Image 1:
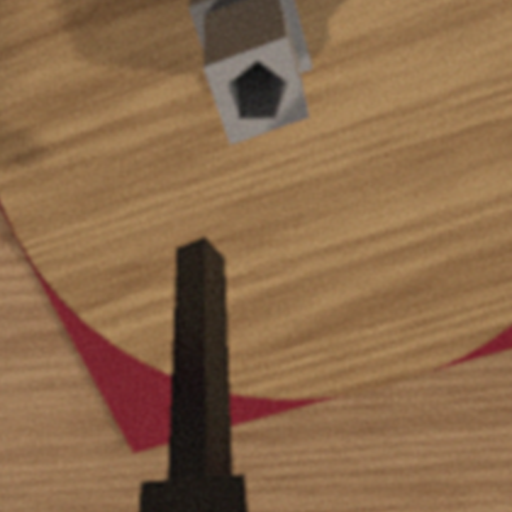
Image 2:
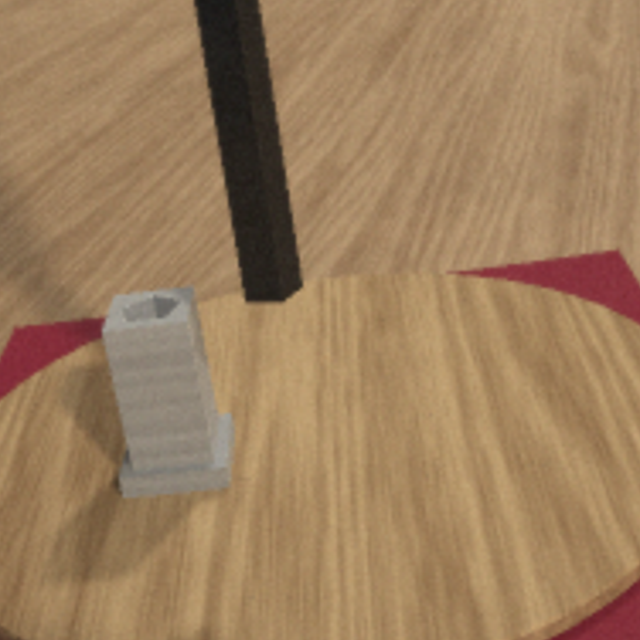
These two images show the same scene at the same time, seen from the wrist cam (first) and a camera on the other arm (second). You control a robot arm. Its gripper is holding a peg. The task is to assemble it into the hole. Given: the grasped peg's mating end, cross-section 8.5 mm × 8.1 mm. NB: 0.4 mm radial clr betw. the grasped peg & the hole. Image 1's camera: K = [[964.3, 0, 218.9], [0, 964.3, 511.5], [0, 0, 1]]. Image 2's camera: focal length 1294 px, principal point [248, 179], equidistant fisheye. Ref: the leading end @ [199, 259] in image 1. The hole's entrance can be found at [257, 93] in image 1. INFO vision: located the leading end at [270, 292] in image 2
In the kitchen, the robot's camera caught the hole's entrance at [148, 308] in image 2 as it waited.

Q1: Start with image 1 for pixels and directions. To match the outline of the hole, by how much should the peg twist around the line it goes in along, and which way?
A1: Anticlockwise, 14°.

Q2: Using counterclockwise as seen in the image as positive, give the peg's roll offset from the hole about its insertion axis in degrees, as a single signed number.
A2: -14

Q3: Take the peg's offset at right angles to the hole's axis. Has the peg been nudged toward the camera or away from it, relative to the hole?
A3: Away from it

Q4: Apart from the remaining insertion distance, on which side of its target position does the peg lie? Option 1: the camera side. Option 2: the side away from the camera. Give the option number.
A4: 2
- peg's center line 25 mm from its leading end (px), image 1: [198, 345]
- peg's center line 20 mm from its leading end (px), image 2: [248, 153]
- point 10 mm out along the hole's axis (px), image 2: [136, 247]
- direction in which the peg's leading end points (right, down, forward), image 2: [0.15, 0.94, 0.31]
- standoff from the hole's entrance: 7.5 mm
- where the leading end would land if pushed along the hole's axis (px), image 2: [278, 341]
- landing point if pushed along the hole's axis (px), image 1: [199, 237]
